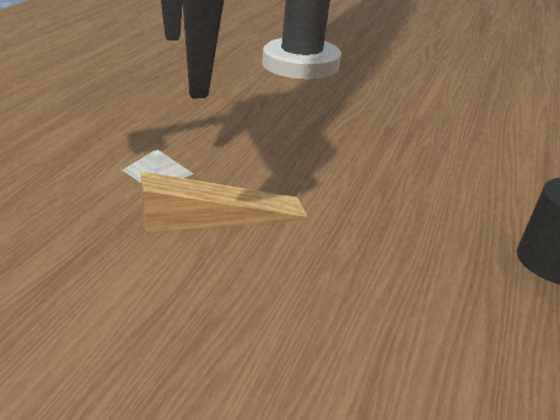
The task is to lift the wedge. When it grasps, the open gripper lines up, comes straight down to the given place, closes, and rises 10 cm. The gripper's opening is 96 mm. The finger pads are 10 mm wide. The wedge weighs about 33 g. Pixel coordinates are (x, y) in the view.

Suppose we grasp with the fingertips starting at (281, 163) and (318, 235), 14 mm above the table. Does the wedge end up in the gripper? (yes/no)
no
